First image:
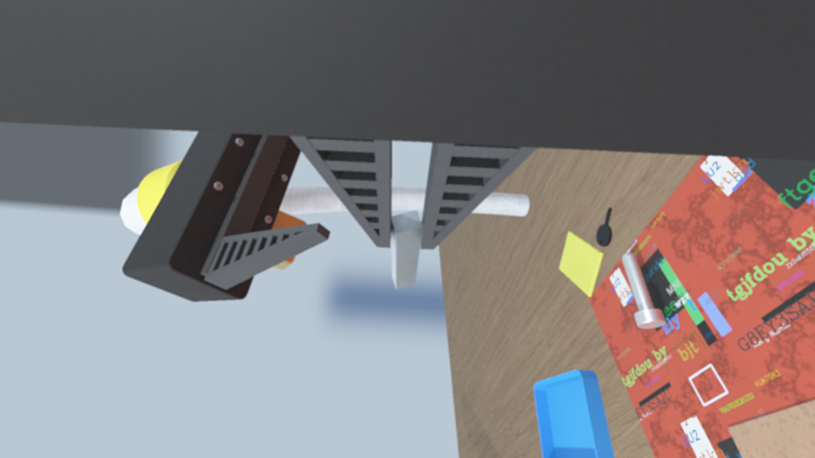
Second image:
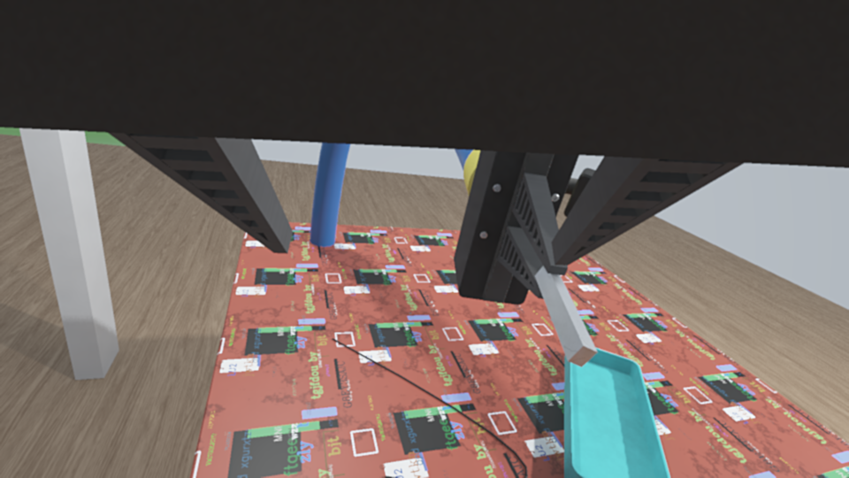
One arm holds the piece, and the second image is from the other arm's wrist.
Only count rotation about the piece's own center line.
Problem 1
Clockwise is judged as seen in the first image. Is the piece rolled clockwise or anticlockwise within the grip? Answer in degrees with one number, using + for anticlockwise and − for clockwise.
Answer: 18

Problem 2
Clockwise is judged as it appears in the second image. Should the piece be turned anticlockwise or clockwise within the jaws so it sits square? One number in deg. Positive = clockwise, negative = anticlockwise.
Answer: -18
